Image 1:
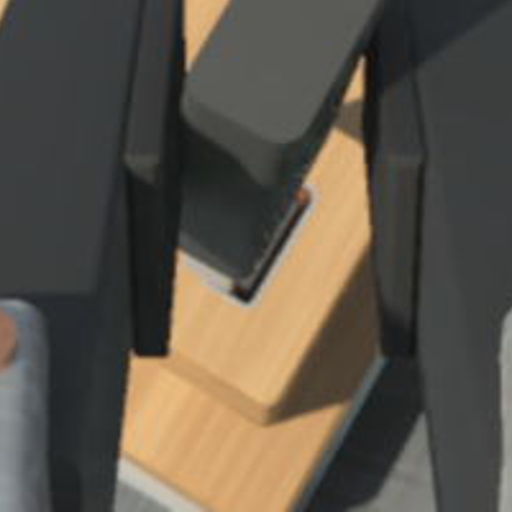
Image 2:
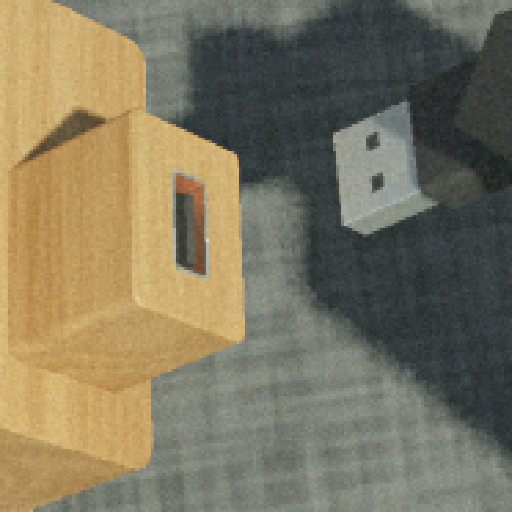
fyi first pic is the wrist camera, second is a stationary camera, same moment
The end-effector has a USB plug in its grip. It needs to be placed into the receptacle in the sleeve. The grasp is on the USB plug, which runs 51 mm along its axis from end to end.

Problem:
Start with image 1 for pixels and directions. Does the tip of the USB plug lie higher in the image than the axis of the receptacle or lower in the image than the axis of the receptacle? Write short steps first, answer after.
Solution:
Tip at [240, 215], receptacle at [260, 235]
Gap along the axis ≈ 25.5 mm
Pushed straight in, it lands at [238, 272]
Its miss has a component of 36.8 px down in the image
Scale that way ≈ 10.41 px/mm
Offset = 36.8 / 10.41 = 3.5 mm
Answer: lower
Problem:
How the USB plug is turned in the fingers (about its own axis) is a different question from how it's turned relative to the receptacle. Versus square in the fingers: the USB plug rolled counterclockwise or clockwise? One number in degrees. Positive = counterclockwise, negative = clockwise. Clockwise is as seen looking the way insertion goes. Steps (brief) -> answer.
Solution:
Across its tip, its midline runs from [217, 201] to [264, 228]
Square in the fingers, that would run from [213, 214] to [268, 215]
So it's rolled about 29° clockwise
Answer: -29
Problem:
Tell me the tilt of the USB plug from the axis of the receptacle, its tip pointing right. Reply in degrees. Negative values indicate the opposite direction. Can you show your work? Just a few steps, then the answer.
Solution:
Tip at [240, 215]
50 mm back along its center line: [296, 14]
If it were straight, that would be at [250, 16]
The difference has a component of 46.6 px right
At about 18.48 px/mm, that's 46.6 / 18.48 = 2.5 mm
Its back end leans asin(2.5 / 50) = 3° that way, so its tip points left
Answer: -3
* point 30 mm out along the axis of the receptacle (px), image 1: [267, 159]
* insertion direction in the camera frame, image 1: [-0.03, 0.40, 0.92]
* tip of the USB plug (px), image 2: [348, 184]
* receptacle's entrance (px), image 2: [190, 224]
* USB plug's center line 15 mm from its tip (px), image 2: [451, 139]
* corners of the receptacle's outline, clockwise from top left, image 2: [173, 171], [203, 184], [206, 277], [176, 265]
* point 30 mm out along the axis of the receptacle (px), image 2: [375, 140]
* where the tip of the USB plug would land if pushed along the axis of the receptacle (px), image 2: [191, 254]
